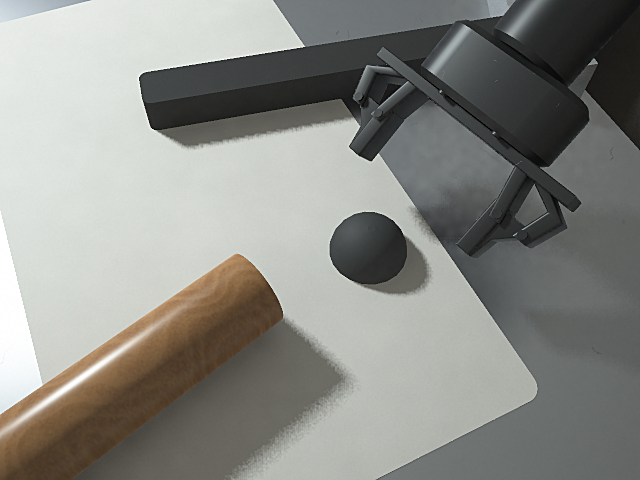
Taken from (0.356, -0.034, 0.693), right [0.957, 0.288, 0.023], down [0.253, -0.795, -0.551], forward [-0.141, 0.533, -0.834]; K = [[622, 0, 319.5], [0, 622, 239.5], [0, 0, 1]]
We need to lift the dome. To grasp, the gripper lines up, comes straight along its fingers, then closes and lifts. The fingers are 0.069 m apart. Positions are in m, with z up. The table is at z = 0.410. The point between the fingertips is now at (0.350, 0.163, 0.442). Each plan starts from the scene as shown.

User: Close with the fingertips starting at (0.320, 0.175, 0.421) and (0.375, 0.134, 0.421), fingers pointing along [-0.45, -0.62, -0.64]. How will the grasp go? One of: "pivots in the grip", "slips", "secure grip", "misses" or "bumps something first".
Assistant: slips

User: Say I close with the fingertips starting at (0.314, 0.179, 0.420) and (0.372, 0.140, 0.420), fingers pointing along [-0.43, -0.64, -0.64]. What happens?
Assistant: It slips out as the fingers close.

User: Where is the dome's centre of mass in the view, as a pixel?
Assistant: (369, 242)
